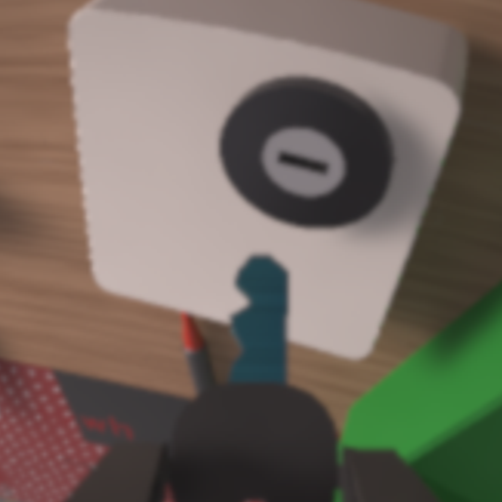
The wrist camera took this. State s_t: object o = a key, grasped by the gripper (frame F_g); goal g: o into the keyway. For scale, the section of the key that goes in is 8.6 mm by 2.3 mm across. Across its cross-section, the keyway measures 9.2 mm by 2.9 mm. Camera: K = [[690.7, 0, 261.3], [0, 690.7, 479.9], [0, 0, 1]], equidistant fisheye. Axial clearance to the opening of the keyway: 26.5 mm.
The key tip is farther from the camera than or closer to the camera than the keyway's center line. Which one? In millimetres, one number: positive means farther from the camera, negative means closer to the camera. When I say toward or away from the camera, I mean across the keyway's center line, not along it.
0
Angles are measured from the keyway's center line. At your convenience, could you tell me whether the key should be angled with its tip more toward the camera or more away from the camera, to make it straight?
Away
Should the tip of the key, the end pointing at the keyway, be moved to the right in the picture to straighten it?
Yes
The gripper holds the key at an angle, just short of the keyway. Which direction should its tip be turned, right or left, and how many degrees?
Right, 17.5 degrees
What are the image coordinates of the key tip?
[260, 257]
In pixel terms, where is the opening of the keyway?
[303, 162]
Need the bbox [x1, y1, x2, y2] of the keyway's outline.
[277, 150, 329, 175]
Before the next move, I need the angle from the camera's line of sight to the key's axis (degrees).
58.1°
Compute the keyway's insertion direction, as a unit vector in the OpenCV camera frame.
[0.27, -0.85, 0.46]
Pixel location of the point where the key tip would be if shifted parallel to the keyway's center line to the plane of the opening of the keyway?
[301, 162]
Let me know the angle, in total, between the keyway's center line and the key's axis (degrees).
20.5°
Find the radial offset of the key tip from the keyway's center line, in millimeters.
0 mm
